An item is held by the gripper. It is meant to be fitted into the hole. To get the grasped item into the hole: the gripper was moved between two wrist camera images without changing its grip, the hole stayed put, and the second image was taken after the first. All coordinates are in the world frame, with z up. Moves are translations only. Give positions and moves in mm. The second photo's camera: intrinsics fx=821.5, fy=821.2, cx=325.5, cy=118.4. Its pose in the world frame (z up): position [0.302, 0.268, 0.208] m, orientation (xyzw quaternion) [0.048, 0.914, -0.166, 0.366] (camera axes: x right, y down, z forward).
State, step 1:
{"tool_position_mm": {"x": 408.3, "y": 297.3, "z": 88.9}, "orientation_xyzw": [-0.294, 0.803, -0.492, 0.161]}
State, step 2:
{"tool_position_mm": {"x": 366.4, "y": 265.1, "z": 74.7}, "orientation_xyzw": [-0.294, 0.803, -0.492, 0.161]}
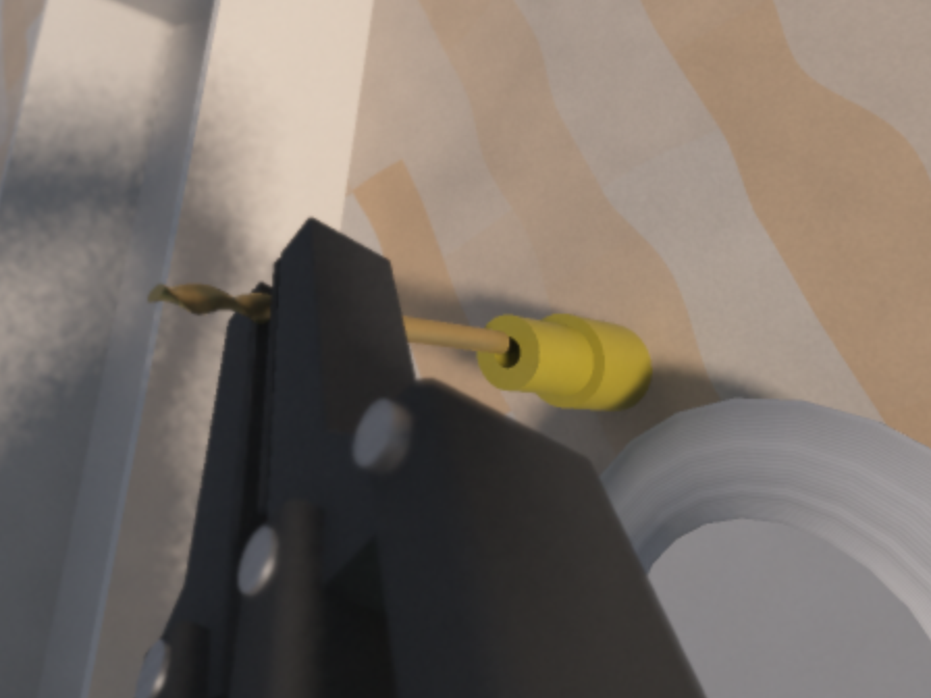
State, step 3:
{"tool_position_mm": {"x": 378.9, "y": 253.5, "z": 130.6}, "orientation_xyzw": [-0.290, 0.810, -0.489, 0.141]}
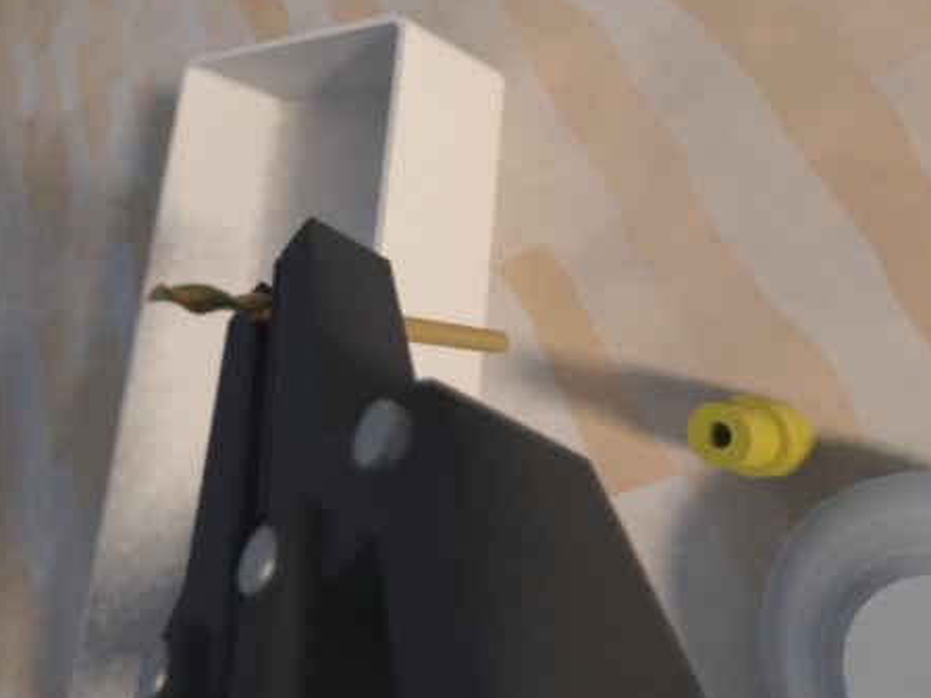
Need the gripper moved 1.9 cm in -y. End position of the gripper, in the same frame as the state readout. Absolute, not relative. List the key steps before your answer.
Now at {"x": 378.9, "y": 253.5, "z": 130.6}
Move by {"x": 0.0, "y": -19.0, "z": 0.0}
x: 378.9 + 0.0 = 378.9
y: 253.5 - 19.0 = 234.5
z: 130.6 + 0.0 = 130.6
So: {"x": 378.9, "y": 234.5, "z": 130.6}

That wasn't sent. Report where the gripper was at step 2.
{"x": 366.4, "y": 265.1, "z": 74.7}
